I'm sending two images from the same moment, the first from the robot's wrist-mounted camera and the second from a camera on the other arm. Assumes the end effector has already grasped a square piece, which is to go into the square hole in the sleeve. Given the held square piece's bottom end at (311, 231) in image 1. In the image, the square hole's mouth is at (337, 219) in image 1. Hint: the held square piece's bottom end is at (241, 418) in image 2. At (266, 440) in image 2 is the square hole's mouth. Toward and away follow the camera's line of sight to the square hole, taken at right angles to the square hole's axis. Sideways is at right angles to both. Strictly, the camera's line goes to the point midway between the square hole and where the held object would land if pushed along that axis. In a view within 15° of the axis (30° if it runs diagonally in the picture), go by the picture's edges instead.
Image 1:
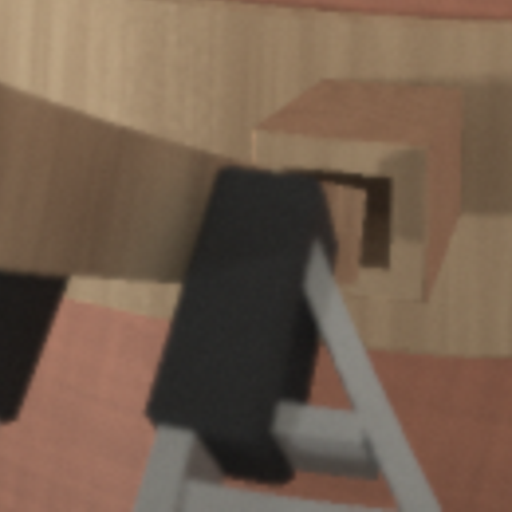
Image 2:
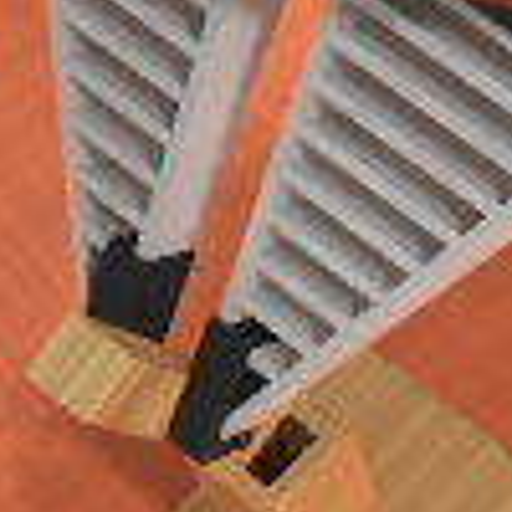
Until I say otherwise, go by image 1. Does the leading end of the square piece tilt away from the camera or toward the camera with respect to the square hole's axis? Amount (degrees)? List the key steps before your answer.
Leading end at (311, 231)
30 mm back along its center line: (131, 204)
If it were straight, that would be at (191, 372)
The difference has a component of 86.1 px toward the camera
At about 14.74 px/mm, that's 86.1 / 14.74 = 5.8 mm
Its back end leans asin(5.8 / 30) = 11° that way, so its leading end points away from the camera
Final answer: 11 degrees away
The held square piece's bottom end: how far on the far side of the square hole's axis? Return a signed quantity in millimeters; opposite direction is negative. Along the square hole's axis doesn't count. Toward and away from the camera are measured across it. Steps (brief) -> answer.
Image 1: leading end at (311, 231), square hole at (337, 219)
Image 2: leading end at (241, 418), square hole at (266, 440)
Let g be the gap along the axis, d the offset away from image 1's camera, and s the offset to the right in image 1
s ≈ -1.0 mm
In image 1 it looks 2.0 mm out along the axis: 0.35 g + 0.94 d + 0.01 s = 2.0
In image 2 it looks 3.6 mm out along the axis: 0.45 g - 0.12 d + 0.88 s = 3.6
Solving: g = 9.6 mm, d = -1.4 mm
Final answer: -1.4
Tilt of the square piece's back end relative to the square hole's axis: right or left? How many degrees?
16 degrees left
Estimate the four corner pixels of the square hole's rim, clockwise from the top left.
(285, 167), (391, 177), (389, 270), (284, 259)
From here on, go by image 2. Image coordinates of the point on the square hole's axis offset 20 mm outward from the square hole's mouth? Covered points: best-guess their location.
(232, 370)
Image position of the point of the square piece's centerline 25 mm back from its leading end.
(170, 395)
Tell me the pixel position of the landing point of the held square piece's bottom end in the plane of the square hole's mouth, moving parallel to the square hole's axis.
(257, 451)
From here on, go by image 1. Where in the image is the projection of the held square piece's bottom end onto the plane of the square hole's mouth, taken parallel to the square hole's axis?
(336, 201)
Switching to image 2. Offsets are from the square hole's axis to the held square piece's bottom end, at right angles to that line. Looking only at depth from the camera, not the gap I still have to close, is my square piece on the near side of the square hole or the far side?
It's on the near side.
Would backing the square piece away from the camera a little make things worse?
No
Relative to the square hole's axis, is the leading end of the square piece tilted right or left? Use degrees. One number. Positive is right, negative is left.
13
